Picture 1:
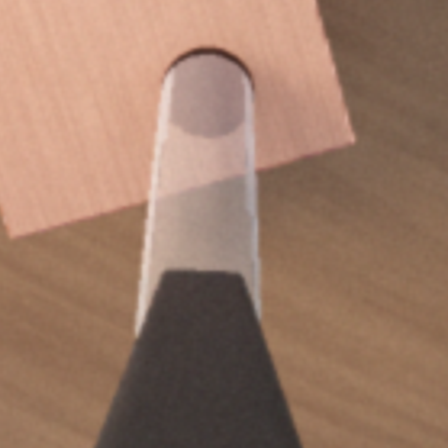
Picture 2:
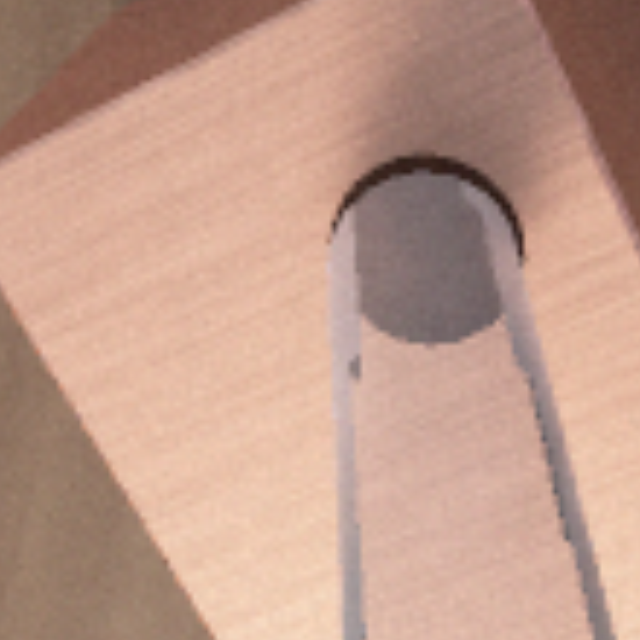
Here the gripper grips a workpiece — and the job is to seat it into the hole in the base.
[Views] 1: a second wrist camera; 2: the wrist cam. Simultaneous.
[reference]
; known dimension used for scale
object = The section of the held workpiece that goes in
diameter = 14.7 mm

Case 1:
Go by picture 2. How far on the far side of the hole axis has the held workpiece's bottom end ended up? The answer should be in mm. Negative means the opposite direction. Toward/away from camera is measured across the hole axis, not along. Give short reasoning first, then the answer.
Picture 2: tip at x=421, y=261, hole at x=426, y=252
Picture 1: tip at x=206, y=93, hole at x=207, y=92
Let g be the gap along the axis, d the offset away from picture 2's camera, and s the offset to the right in picture 2
s ≈ -0.1 mm
In picture 2 it looks 0.8 mm out along the axis: 0.38 g + 0.92 d = 0.8
In picture 1 it looks 0.2 mm out along the axis: 0.23 g - 0.54 d + 0.81 s = 0.2
Solving: g = 1.7 mm, d = 0.2 mm
So: 0.2

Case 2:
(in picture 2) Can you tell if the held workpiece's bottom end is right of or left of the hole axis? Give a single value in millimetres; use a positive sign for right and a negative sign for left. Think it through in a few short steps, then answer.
Tip at x=421, y=261, hole at x=426, y=252
Gap along the axis ≈ 1.5 mm
Pushed straight in, it lands at x=424, y=254
Its miss has a component of 1.1 px left
Scale that way ≈ 12.84 px/mm
Offset = 1.1 / 12.84 = 0.1 mm
So: -0.1

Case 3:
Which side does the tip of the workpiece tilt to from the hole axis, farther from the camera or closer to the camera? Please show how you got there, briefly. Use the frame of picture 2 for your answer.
Tip at x=421, y=261
50 mm back along its center line: x=465, y=566
If it were straight, that would be at x=290, y=575
The difference has a component of 67.3 px closer to the camera
At about 14.86 px/mm, that's 67.3 / 14.86 = 4.5 mm
Its back end leans asin(4.5 / 50) = 5° that way, so its tip points farther from the camera
So: Farther

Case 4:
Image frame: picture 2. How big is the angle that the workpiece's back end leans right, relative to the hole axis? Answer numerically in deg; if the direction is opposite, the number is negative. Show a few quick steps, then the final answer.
Tip at x=421, y=261
50 mm back along its center line: x=465, y=566
If it were straight, that would be at x=290, y=575
The difference has a component of 157.3 px right
At about 17.18 px/mm, that's 157.3 / 17.18 = 9.2 mm
Its back end leans asin(9.2 / 50) = 11° that way, so its tip points left
So: 11

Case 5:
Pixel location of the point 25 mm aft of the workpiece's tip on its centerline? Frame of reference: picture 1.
x=204, y=168

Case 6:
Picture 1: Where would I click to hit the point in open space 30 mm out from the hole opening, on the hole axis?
x=209, y=143

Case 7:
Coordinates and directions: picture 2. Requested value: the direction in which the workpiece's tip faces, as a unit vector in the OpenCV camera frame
[0.00, -0.55, 0.84]

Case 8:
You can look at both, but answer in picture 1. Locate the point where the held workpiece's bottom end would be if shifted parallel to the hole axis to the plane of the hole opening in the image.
x=206, y=91

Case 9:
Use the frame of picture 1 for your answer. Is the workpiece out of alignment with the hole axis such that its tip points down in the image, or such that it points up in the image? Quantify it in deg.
12° up

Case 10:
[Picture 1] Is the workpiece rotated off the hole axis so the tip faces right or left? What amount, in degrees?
1° right
